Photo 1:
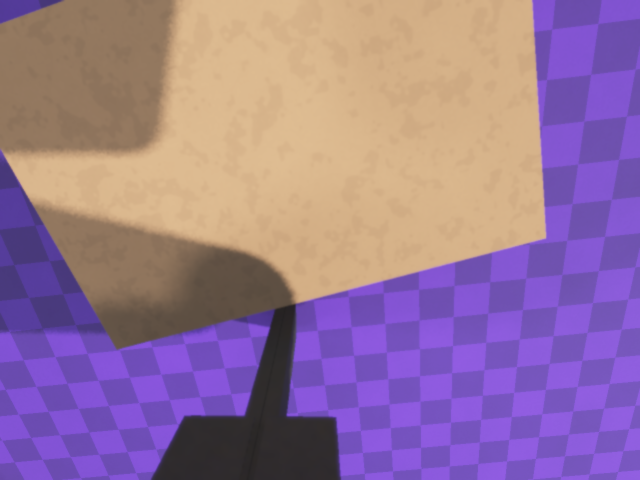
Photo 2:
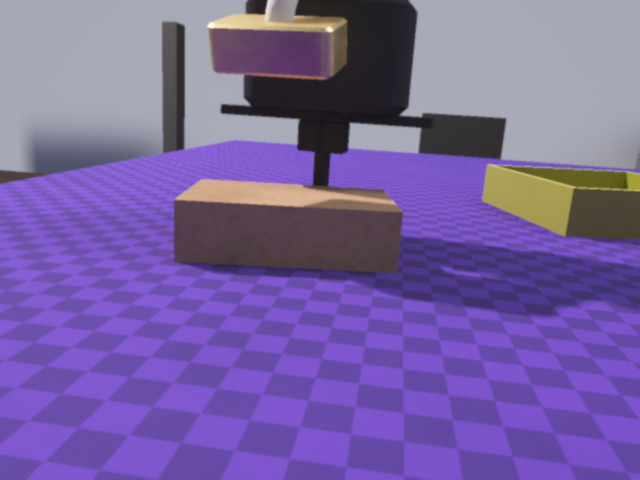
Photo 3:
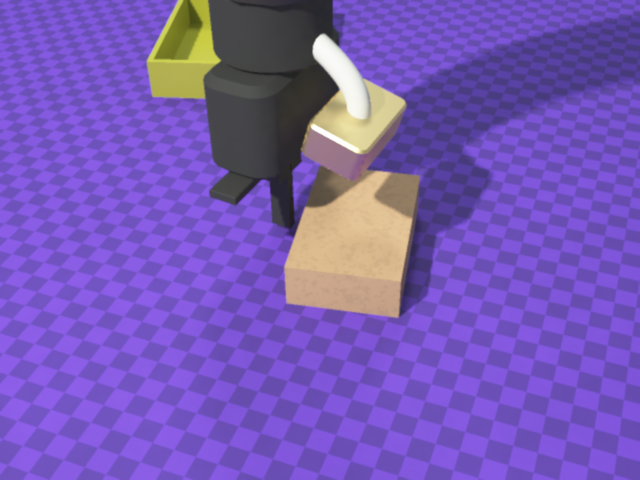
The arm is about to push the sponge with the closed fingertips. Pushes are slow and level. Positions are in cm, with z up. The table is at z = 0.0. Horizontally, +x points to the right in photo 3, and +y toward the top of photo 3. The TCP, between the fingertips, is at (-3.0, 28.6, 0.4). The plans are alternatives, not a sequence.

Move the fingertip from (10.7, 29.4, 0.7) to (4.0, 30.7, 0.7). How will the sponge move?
It slides, and turns counterclockwise by about 20° (seen from above).

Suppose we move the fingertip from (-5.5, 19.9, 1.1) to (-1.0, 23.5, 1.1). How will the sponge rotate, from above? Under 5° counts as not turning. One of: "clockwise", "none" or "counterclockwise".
counterclockwise

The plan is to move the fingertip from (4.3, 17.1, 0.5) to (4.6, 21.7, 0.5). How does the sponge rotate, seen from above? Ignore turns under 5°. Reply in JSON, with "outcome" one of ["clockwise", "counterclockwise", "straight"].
{"outcome": "counterclockwise"}

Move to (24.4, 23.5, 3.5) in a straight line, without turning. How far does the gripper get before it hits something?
About 1.2 cm

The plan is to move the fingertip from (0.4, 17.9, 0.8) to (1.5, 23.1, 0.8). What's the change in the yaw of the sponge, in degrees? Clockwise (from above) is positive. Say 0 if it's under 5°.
0

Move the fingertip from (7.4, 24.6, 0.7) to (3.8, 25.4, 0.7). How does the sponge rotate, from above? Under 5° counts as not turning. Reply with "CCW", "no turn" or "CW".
no turn

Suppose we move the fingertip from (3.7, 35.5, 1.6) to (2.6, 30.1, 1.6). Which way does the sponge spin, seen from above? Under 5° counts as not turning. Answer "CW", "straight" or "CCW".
straight

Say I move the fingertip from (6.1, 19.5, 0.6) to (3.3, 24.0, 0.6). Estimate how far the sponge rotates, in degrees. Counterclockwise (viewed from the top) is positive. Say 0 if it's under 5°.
-15

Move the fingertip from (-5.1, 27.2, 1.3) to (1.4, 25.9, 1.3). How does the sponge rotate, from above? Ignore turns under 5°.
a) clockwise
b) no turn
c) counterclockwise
b

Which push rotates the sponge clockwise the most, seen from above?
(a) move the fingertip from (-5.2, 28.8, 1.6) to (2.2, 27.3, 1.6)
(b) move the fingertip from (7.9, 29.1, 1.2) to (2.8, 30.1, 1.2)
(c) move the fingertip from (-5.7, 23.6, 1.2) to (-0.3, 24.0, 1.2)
(a)

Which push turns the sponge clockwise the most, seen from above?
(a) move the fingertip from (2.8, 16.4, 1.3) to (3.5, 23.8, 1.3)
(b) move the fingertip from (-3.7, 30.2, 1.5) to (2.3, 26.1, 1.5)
(b)
